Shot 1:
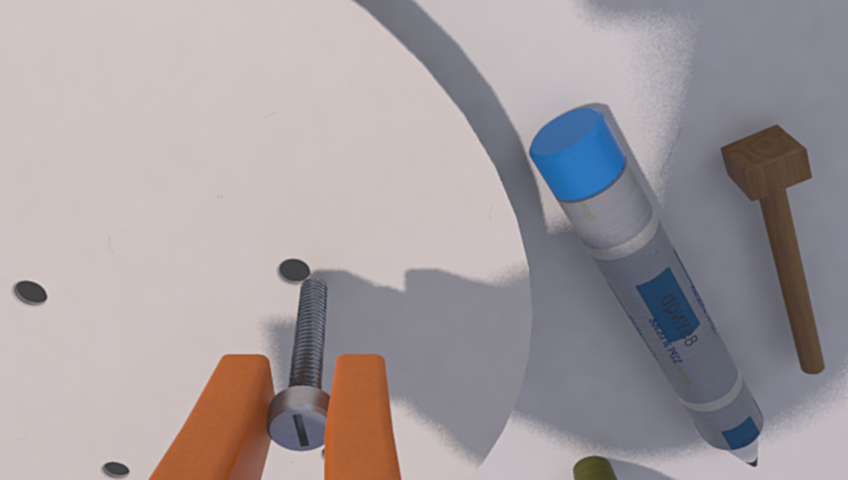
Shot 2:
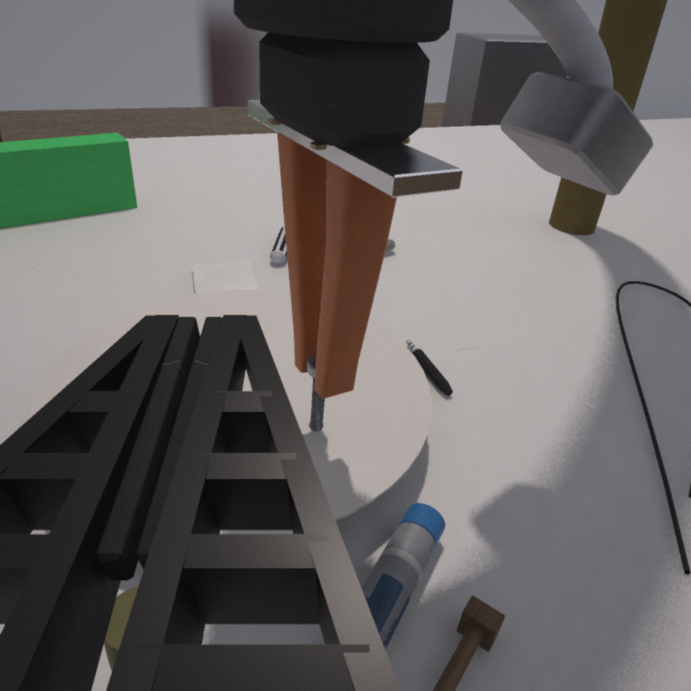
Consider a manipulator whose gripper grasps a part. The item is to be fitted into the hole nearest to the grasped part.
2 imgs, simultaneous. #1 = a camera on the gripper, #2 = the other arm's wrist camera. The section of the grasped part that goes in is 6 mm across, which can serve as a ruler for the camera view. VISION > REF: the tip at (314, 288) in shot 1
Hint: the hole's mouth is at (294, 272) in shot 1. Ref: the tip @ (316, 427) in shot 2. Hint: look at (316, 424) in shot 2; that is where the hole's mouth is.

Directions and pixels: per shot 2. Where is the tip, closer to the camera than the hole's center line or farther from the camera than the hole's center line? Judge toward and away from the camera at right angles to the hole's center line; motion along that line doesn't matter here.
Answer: closer
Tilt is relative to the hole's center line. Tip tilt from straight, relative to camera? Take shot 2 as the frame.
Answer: 3.3° away from the camera.
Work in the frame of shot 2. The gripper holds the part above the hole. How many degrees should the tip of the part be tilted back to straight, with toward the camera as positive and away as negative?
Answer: +3.3°
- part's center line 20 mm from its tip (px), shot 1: (308, 351)
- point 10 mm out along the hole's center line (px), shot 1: (287, 300)
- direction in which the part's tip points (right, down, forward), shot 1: [-0.08, -0.54, 0.84]
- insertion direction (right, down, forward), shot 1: [-0.03, -0.53, 0.85]
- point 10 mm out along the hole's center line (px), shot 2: (316, 408)
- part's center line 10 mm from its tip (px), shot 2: (317, 412)
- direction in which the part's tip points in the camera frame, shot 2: [-0.08, 0.79, 0.61]
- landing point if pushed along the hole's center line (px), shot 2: (316, 431)
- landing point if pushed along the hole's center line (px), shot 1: (315, 281)
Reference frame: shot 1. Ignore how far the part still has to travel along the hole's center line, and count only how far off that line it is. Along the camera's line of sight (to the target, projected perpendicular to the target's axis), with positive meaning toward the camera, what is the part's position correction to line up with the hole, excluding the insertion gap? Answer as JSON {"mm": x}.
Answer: {"mm": 1}
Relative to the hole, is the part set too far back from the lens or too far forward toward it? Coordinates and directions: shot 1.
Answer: Too far back from the lens, 1 mm.
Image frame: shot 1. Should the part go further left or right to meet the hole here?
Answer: left
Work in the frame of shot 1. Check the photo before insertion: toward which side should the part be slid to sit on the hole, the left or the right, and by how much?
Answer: The left, 5 mm
